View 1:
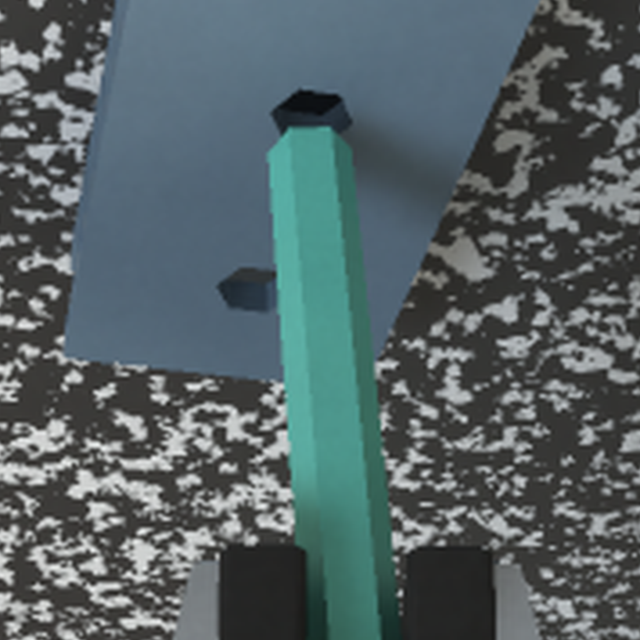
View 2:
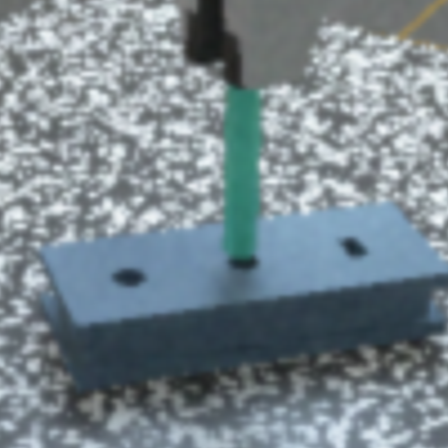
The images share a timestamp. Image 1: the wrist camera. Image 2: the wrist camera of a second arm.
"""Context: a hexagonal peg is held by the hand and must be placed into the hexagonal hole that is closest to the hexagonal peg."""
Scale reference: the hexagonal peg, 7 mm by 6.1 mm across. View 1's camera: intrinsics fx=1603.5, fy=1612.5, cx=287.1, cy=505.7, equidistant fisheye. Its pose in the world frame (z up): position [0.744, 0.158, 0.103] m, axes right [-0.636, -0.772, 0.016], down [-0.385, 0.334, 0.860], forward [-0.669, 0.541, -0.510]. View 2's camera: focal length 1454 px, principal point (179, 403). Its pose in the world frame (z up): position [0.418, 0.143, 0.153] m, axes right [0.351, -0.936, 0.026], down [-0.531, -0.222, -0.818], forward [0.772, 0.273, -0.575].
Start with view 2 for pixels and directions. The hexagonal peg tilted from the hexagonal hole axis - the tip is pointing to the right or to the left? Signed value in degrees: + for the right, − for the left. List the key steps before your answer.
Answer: Tip at (240, 249)
30 mm back along its center line: (243, 116)
If it were straight, that would be at (247, 111)
The difference has a component of 4.1 px to the left
At about 5.27 px/mm, that's 4.1 / 5.27 = 0.8 mm
Its rear end leans asin(0.8 / 30) = 2° that way, so its tip points to the right
=> 2
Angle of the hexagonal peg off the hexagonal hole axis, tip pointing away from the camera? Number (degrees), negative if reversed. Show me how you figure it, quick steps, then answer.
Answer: If it were straight, the hexagonal peg would be seen about 61° from end-on
It's seen about 57° from end-on
Its rear end leans 61 - 57 = 4° nearer to the camera, so its tip points further from the camera
=> 4
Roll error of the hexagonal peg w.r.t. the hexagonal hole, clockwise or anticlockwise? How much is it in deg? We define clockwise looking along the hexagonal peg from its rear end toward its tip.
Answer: Anticlockwise, 13°
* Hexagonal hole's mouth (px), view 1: (311, 117)
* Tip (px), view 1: (309, 151)
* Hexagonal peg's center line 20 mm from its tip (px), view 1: (327, 350)
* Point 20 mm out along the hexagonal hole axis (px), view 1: (318, 303)
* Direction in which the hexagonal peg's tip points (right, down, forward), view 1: [-0.06, -0.89, 0.45]
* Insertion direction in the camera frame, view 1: [-0.02, -0.86, 0.51]
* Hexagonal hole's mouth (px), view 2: (243, 262)
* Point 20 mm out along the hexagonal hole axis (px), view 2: (249, 172)
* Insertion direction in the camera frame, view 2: [-0.03, 0.82, 0.57]
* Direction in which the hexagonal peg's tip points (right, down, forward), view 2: [0.00, 0.78, 0.63]
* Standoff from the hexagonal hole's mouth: 3.0 mm
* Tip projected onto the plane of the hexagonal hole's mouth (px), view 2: (239, 262)
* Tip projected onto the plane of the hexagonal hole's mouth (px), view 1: (308, 125)
